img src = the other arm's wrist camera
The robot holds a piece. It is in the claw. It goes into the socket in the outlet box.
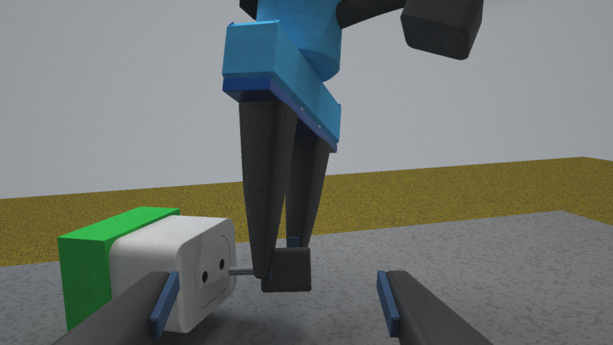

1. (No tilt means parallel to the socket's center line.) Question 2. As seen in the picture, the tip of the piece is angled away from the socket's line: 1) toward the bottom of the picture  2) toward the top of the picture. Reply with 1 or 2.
1
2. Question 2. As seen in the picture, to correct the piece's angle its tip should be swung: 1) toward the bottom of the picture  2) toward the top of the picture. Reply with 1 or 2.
2
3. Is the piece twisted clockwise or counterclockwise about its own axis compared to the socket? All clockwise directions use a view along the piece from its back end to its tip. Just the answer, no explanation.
clockwise
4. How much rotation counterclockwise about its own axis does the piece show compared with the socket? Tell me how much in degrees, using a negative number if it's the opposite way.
-20
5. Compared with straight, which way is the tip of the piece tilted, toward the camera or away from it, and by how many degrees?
Toward the camera, 16°
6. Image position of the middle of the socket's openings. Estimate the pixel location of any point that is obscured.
(213, 270)
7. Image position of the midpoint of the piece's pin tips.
(231, 270)
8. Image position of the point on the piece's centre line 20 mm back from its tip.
(269, 269)
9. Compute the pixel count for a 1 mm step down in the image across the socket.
1.9
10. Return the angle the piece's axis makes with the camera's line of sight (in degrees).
81 deg
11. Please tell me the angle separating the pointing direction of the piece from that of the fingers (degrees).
84 deg
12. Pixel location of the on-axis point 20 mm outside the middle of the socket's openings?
(248, 273)
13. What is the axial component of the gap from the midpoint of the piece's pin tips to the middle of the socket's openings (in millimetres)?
9.7 mm
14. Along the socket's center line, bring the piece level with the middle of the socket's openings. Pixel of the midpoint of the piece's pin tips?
(214, 269)
